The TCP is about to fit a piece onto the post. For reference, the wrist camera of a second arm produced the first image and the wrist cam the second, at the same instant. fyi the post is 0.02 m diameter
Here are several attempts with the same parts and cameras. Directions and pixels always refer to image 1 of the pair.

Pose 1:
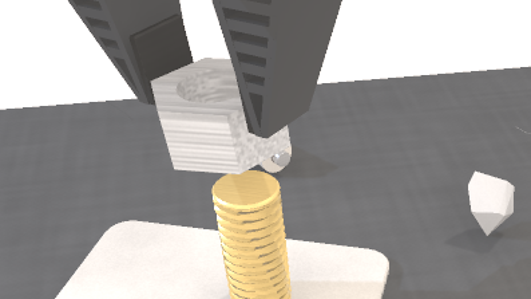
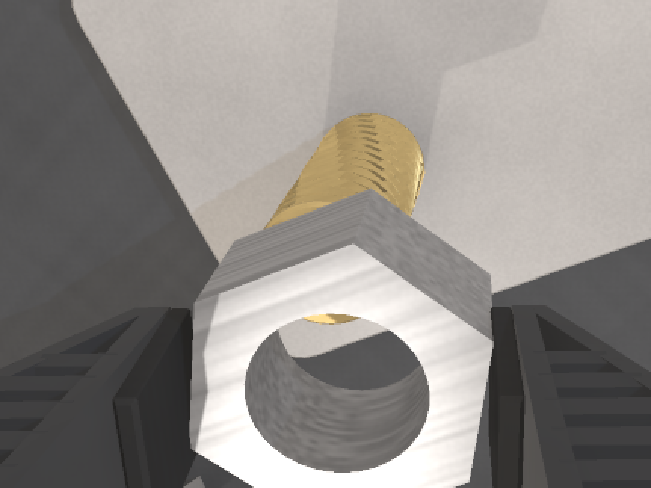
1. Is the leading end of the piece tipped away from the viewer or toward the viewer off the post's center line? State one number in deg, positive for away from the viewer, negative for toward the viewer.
-1
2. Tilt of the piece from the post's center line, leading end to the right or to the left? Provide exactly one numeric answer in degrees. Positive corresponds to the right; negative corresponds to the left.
3
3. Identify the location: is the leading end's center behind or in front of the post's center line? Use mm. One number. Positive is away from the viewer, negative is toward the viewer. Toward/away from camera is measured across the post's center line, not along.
6
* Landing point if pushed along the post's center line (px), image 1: (233, 176)

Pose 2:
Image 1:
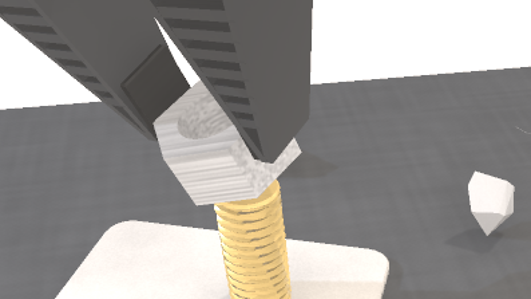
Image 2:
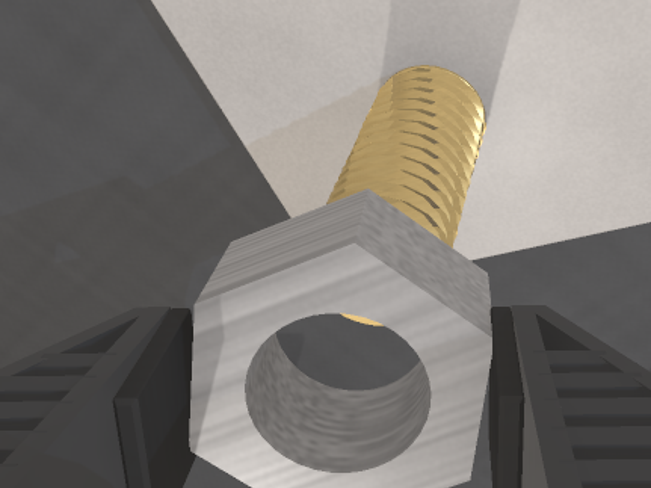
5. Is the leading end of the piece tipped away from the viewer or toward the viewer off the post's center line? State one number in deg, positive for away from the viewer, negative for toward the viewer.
5
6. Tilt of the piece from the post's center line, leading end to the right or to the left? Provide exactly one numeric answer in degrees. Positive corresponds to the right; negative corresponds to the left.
19
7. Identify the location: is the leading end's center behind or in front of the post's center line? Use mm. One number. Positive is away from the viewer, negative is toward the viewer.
0
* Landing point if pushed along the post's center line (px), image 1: (245, 187)

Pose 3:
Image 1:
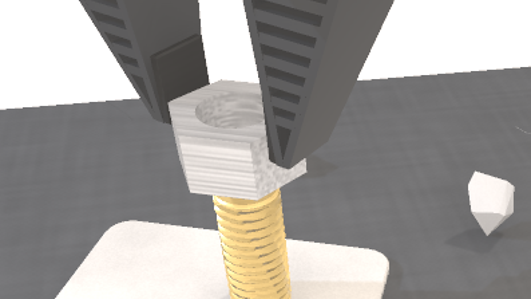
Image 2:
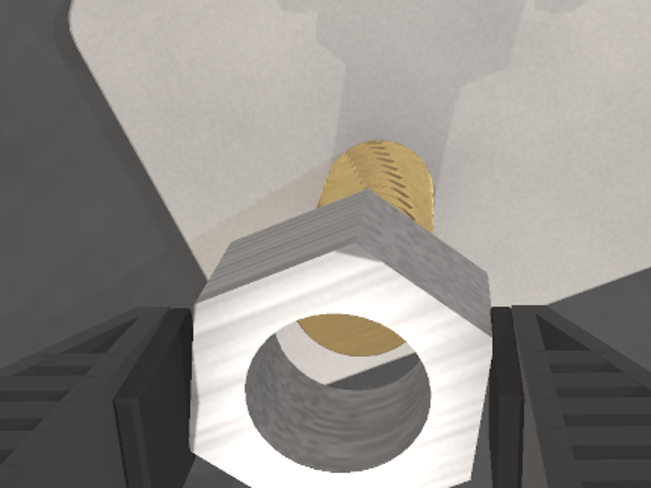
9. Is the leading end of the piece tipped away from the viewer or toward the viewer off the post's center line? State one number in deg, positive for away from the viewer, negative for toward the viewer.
0
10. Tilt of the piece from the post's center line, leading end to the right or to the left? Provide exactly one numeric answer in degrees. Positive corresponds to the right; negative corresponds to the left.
0
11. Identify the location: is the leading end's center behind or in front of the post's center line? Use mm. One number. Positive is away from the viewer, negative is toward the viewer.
0
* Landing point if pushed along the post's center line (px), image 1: (245, 187)
